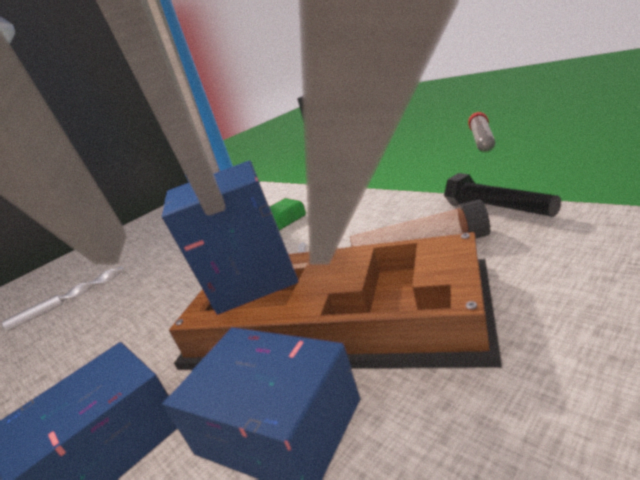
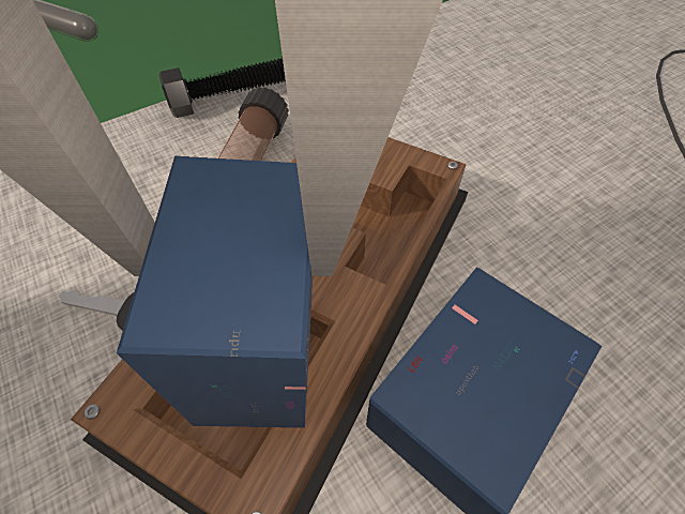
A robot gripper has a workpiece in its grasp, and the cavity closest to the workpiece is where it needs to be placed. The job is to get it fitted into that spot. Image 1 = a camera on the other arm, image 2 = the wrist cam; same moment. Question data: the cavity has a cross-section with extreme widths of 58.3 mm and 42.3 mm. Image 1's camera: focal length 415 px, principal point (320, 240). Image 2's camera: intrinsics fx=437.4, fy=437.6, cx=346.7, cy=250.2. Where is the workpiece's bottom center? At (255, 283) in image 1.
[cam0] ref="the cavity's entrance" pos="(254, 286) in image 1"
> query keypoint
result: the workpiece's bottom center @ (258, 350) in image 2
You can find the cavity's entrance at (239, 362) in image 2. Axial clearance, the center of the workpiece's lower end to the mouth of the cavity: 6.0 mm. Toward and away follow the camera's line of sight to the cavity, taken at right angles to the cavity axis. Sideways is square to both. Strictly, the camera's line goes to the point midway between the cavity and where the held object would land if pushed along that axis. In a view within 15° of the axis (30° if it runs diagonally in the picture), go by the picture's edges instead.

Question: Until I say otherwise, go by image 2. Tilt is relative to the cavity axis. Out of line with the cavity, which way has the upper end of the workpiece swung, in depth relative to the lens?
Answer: Toward the lens
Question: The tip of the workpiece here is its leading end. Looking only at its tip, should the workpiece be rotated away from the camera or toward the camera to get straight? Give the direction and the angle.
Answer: Toward the camera, 4°
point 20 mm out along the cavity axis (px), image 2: (227, 340)
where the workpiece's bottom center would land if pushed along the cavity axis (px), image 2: (261, 357)
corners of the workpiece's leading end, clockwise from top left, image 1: (217, 283), (287, 255), (297, 283), (219, 314)
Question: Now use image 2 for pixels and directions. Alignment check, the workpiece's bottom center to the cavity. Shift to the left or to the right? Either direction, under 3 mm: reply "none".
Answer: left
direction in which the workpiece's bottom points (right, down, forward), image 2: [-0.08, 0.54, 0.84]
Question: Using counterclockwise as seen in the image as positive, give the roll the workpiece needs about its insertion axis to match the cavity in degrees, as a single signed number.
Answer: -28
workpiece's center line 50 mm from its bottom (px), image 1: (223, 216)
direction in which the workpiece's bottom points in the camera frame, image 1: [0.28, 0.81, 0.51]
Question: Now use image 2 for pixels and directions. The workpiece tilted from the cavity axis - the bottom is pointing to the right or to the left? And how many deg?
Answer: left, 3°
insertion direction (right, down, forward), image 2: [0.00, 0.57, 0.82]
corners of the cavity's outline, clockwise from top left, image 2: (239, 279), (328, 323), (239, 469), (140, 406)
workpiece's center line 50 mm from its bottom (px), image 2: (242, 285)
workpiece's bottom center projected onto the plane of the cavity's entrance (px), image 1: (258, 291)
